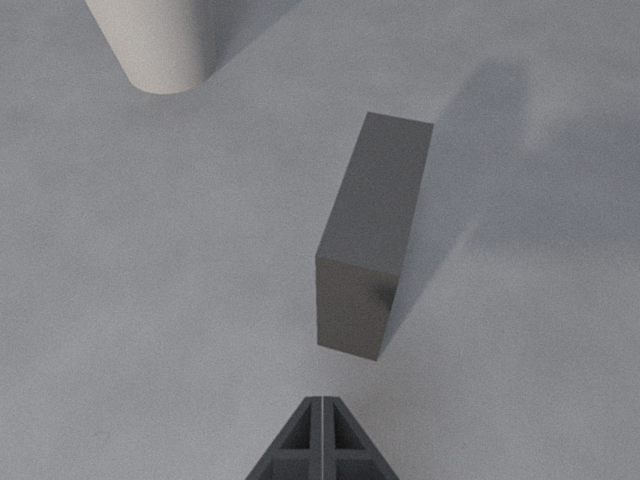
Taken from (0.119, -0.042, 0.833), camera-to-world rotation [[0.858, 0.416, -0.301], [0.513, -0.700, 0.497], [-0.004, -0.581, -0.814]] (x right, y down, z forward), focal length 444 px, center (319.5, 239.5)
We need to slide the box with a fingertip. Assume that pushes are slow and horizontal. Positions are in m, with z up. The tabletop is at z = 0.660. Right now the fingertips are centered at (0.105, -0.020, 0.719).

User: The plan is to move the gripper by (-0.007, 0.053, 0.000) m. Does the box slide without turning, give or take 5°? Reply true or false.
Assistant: false

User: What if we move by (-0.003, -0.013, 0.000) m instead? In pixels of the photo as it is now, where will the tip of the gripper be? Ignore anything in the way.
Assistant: (283, 470)

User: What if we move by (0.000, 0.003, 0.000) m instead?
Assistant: (328, 415)

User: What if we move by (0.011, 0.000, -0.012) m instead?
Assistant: (357, 459)
